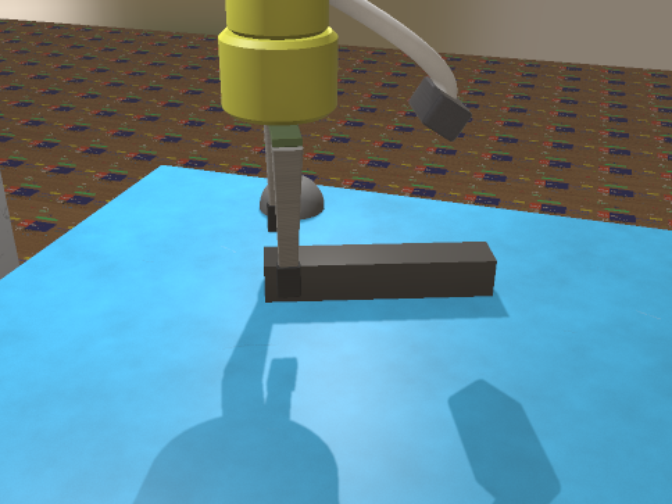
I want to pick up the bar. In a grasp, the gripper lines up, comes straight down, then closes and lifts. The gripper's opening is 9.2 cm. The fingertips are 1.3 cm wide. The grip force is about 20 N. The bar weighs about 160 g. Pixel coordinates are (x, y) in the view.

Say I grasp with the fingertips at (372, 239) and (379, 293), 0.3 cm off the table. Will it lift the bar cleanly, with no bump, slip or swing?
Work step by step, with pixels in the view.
Way in: a finger hits the bar at (370, 262).
Answer: No
